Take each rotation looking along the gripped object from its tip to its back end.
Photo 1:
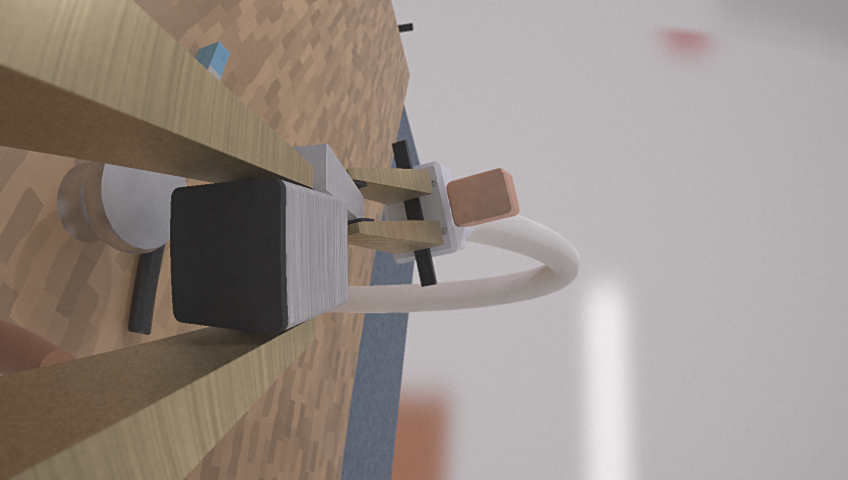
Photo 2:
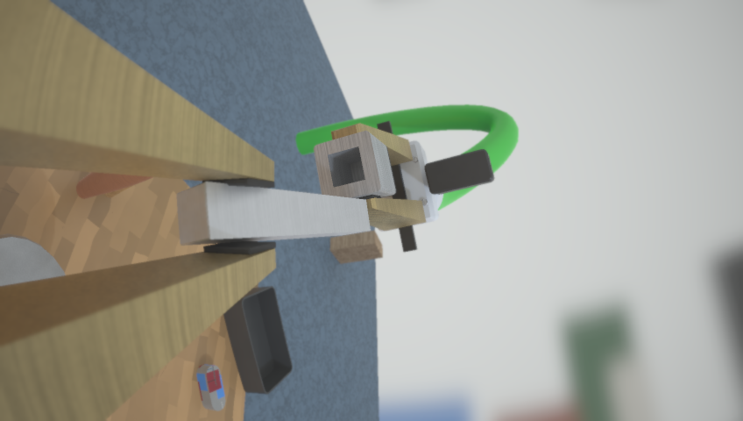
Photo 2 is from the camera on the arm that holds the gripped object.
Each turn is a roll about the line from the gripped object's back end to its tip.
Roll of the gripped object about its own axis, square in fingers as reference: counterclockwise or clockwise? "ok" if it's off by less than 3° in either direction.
Clockwise
